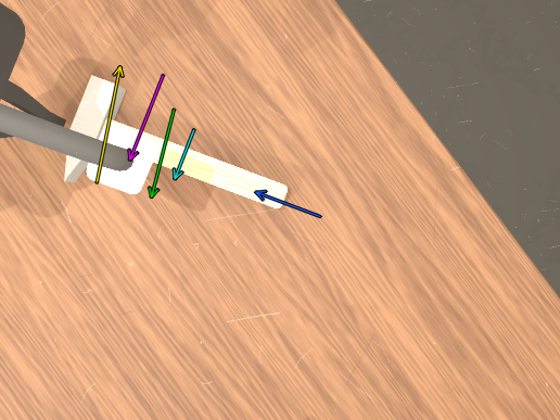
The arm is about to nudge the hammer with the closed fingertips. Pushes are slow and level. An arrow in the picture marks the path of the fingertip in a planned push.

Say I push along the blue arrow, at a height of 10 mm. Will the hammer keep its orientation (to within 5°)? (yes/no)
yes
